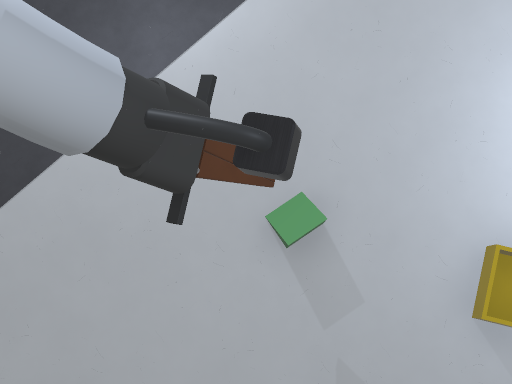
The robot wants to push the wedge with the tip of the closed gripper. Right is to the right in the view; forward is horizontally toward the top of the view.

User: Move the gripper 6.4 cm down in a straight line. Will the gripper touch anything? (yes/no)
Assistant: no
